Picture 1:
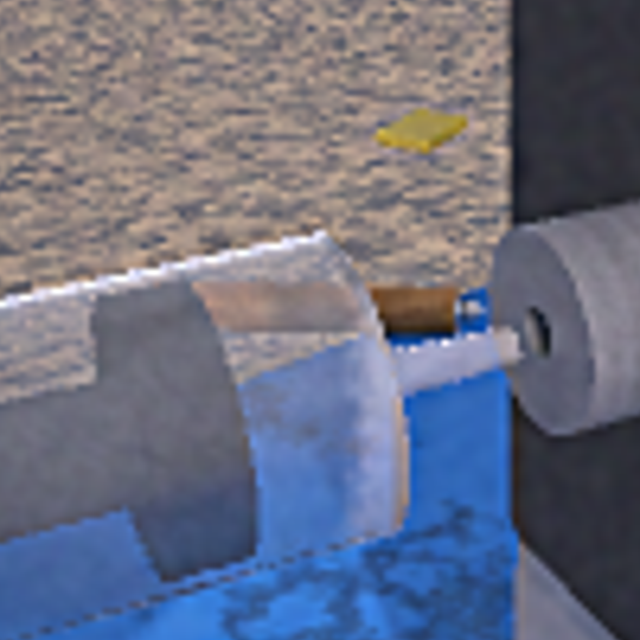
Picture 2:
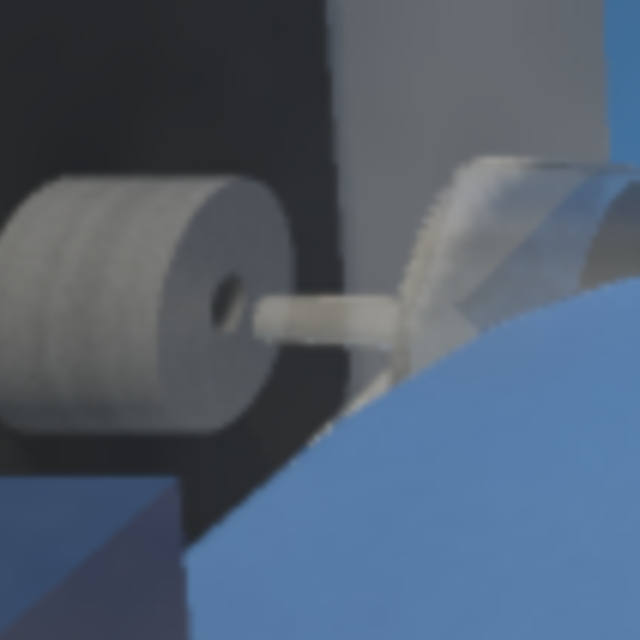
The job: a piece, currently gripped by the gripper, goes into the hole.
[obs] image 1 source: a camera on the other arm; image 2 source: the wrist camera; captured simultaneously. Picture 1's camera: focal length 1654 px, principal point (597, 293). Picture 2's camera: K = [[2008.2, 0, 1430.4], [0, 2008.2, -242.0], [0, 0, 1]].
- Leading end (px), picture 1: (512, 344)
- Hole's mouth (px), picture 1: (538, 332)
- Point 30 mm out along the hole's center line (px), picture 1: (163, 427)
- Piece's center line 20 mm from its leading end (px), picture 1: (268, 405)
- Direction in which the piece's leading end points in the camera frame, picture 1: [0.88, -0.21, 0.42]
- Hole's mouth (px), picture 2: (228, 303)
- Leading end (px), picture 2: (262, 317)
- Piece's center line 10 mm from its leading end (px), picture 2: (410, 323)
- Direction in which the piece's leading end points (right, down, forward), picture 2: [-1.00, -0.07, -0.07]
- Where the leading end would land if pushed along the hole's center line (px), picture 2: (242, 317)
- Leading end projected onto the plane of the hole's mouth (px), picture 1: (527, 340)
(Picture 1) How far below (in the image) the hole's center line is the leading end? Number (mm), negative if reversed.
0.5
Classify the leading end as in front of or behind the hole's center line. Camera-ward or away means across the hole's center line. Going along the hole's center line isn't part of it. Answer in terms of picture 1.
Behind
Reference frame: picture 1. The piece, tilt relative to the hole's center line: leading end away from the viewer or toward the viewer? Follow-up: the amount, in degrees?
Toward, 3 deg
